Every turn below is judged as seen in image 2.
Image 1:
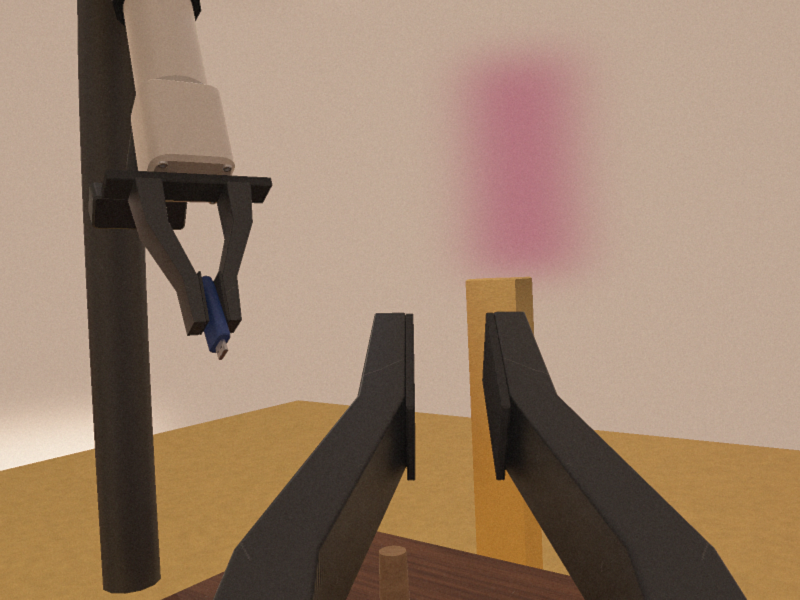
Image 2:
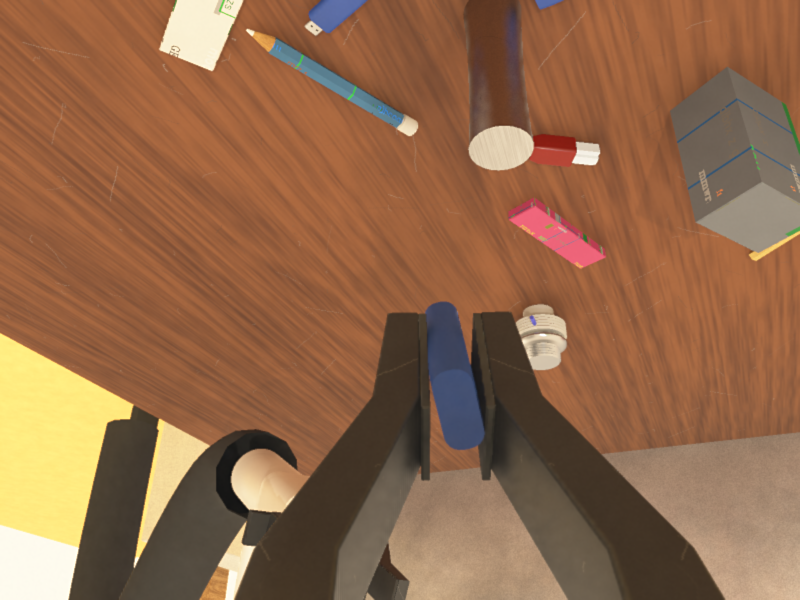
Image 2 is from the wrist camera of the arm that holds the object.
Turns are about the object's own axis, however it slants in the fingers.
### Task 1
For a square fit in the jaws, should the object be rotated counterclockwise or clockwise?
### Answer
Clockwise
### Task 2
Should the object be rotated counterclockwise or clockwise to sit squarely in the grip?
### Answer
Clockwise
